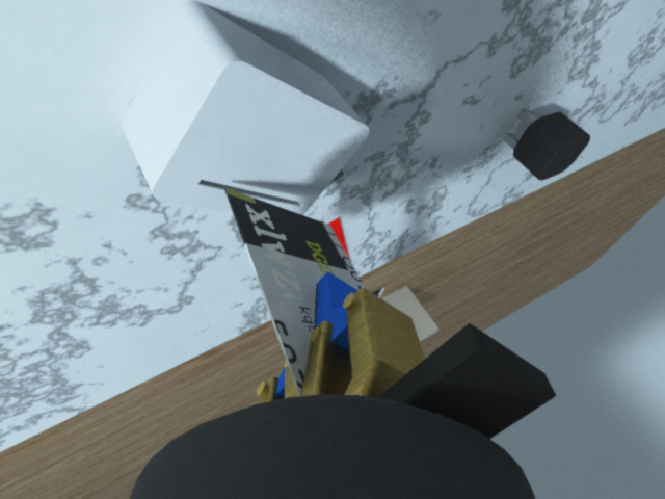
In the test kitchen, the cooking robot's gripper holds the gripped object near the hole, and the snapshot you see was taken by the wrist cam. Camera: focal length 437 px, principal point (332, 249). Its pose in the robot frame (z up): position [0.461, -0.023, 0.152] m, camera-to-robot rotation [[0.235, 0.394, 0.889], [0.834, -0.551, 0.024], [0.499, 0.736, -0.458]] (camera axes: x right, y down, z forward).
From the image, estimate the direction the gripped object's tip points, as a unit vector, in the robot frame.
[0.18, 0.09, -0.98]
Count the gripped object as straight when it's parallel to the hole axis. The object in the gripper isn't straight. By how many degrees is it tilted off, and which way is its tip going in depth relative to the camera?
10°, tip away from the camera
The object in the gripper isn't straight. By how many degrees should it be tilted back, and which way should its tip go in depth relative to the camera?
10°, tip toward the camera
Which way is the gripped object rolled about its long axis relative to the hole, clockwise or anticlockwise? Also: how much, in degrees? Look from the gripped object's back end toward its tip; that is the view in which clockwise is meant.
0 degrees
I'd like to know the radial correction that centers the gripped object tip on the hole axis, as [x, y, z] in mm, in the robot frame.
[-3.5, -5.5, 0.0]
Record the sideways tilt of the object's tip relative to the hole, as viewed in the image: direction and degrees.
Right, 6°
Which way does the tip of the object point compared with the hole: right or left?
Right
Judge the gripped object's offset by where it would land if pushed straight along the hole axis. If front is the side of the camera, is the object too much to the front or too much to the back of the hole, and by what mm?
Too much to the back, 3.3 mm.
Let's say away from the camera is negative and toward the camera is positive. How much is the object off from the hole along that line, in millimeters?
-3.3 mm
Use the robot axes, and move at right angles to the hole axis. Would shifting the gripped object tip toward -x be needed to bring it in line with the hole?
Yes
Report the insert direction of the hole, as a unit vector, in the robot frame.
[0.00, 0.00, -1.00]
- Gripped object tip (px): (282, 208)
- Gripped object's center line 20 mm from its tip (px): (298, 242)
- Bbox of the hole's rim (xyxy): [199, 180, 303, 206]
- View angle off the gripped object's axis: 45 degrees
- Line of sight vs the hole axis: 52 degrees
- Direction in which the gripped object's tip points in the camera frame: [-0.37, -0.70, 0.61]
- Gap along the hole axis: 10.1 mm
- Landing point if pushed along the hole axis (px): (271, 191)
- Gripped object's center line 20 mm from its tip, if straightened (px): (305, 244)
